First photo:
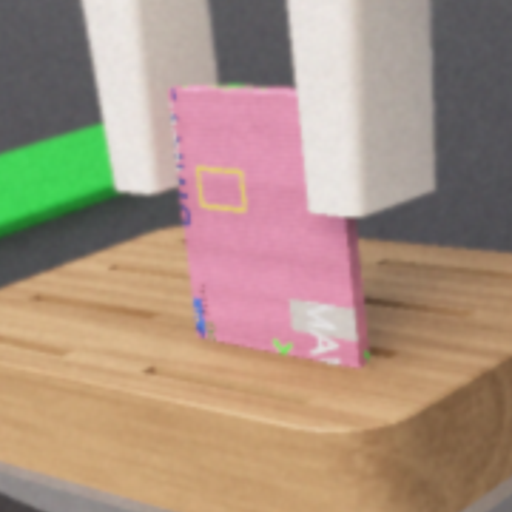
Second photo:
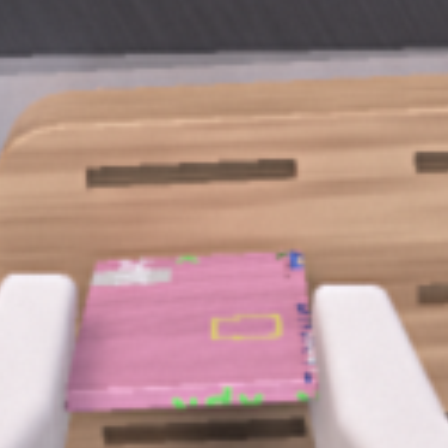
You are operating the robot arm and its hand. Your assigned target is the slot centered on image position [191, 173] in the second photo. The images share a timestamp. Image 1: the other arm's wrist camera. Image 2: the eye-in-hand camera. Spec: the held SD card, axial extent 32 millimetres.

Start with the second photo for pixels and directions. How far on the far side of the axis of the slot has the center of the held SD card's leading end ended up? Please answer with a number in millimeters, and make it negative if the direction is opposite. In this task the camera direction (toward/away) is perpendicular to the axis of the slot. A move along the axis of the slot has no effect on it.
+10.9
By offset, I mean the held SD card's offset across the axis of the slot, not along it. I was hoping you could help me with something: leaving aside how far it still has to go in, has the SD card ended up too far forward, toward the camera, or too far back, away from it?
back
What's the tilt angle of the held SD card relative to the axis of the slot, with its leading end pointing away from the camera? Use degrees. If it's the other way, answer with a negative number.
+2
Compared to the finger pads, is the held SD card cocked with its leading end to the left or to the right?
Right
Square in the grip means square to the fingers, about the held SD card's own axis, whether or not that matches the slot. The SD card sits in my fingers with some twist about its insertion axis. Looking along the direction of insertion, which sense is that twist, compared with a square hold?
Counterclockwise
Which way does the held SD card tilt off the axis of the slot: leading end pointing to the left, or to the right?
Right
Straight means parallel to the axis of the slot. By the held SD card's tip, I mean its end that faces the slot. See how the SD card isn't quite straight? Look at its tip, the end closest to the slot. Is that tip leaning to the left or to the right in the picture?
Right
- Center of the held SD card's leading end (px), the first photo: (280,350)
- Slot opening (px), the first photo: (224,384)
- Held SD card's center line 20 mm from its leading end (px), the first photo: (262,189)
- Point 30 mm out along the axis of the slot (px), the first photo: (194,127)
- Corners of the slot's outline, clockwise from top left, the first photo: (139,372), (154,365), (317,397), (303,405)
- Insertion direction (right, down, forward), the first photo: [0.13, 0.98, 0.17]
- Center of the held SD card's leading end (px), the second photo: (199,264)
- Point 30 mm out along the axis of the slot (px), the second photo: (190,285)
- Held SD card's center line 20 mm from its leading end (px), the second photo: (194,340)
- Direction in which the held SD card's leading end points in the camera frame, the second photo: [0.03, -0.16, 0.99]
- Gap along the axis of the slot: 0.5 mm
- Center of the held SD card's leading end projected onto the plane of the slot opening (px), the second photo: (199,262)
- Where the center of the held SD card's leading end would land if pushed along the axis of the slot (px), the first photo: (280,354)
